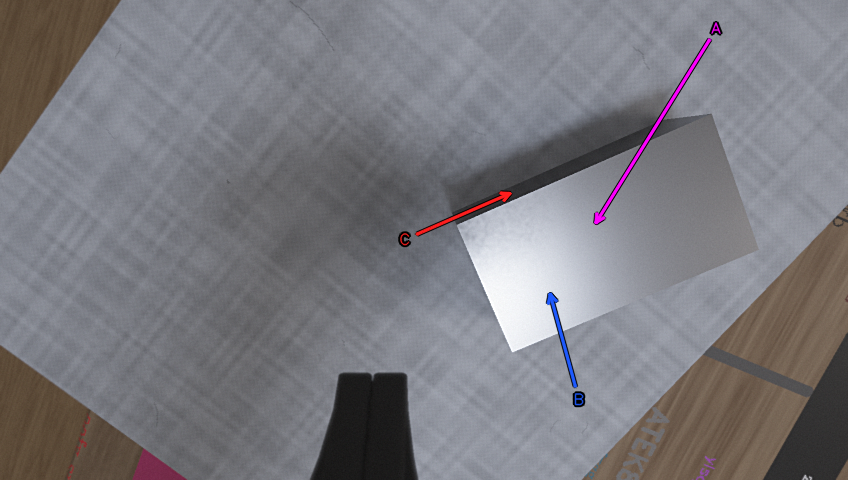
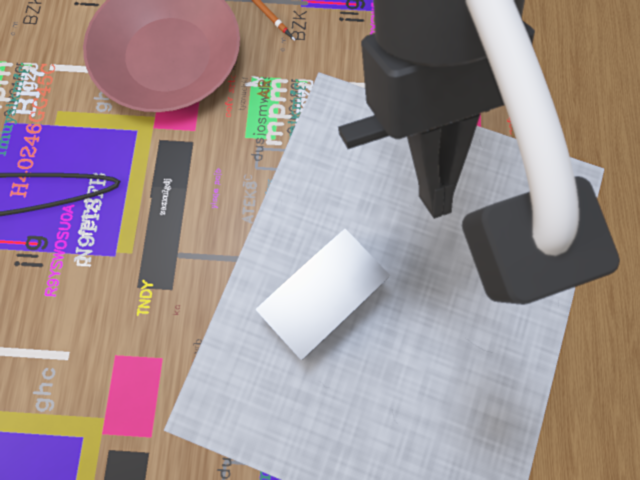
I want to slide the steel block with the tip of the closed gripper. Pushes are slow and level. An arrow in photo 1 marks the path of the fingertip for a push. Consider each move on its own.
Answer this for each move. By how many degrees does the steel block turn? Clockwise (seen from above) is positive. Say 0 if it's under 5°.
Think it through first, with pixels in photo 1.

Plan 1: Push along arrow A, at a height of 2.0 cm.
Center of mass: (591, 229)
Path: (709, 39) to (596, 222)
The line of the push goes through the center of mass.
The fingertip meets that side 53° from head-on, so it slides along it, and the force ends up left of the center of mass.
That turns it clockwise.
Answer: 21

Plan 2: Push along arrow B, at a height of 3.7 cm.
Center of mass: (591, 229)
Path: (575, 386) to (550, 294)
Looking along the push, its line passes 2.6 cm left of the center of mass.
Pushing on the left turns it clockwise.
Answer: 19
